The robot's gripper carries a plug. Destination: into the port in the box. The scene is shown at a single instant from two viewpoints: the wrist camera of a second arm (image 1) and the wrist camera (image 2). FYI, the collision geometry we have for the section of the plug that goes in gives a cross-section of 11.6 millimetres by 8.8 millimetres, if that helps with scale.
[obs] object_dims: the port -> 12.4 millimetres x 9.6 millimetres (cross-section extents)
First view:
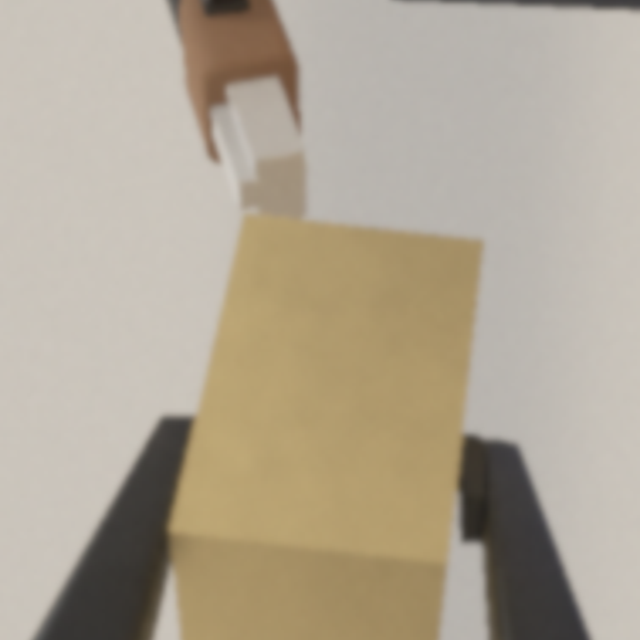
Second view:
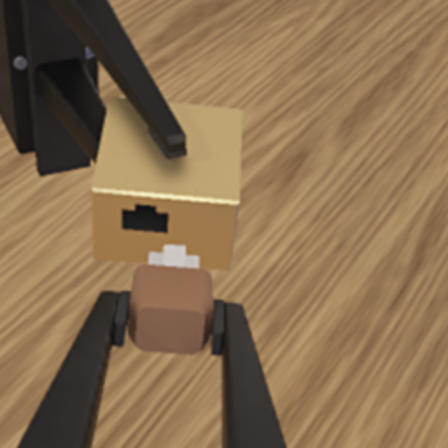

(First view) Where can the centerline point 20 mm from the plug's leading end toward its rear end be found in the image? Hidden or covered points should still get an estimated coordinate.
(244, 88)

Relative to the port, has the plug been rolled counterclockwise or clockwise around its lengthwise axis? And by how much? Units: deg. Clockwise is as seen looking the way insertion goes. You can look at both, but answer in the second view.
Clockwise, 1°

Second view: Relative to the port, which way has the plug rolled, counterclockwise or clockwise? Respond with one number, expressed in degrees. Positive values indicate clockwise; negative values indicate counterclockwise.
+1

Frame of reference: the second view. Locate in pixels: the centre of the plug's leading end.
(172, 266)

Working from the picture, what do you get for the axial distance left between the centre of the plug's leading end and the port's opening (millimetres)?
25.7 mm

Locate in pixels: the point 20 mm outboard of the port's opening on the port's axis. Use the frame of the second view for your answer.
(137, 274)

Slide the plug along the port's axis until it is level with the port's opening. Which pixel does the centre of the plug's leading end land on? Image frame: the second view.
(179, 196)

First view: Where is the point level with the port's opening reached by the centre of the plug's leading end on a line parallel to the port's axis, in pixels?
(247, 345)

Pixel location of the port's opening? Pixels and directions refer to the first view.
(330, 306)

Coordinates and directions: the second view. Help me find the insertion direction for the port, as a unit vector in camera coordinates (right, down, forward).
[0.02, -0.71, 0.71]

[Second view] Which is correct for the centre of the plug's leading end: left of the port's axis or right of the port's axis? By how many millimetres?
Right, 8.2 mm

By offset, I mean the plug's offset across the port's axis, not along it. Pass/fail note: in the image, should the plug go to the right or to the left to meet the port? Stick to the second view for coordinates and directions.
To the left

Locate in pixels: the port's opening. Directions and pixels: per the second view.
(145, 221)

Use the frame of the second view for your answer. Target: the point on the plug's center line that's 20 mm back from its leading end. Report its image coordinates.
(171, 300)

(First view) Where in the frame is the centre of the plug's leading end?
(281, 190)

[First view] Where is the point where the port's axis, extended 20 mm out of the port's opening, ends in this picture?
(353, 181)

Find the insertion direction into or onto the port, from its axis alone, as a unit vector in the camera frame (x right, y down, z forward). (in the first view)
[-0.09, 0.76, -0.64]

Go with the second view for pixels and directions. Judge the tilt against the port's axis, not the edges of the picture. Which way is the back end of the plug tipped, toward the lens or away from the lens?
Toward the lens

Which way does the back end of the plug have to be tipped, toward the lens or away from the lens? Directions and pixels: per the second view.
Away from the lens

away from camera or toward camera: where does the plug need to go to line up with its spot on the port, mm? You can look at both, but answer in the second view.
away from camera, 10.1 mm
